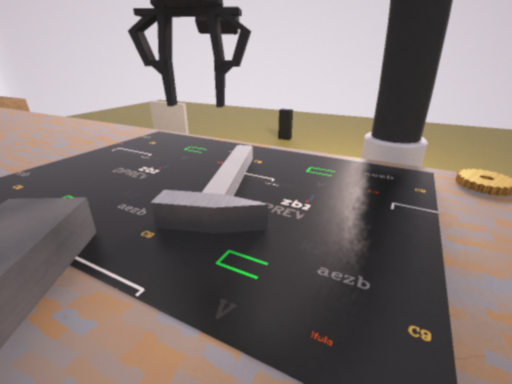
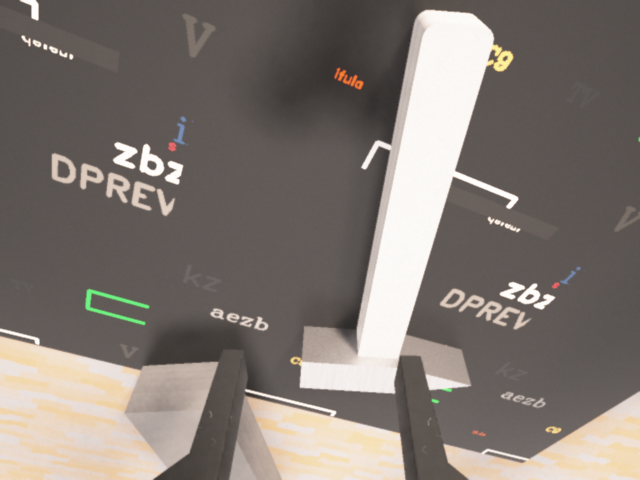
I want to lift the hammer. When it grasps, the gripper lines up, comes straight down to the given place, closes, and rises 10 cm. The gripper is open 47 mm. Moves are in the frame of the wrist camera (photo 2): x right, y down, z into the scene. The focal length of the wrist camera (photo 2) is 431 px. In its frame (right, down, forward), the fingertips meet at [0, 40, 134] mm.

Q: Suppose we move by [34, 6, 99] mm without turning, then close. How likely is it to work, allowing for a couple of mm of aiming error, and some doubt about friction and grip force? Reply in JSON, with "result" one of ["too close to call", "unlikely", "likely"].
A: {"result": "likely"}

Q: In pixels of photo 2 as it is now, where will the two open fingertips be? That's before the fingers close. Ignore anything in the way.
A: [339, 322] and [426, 324]
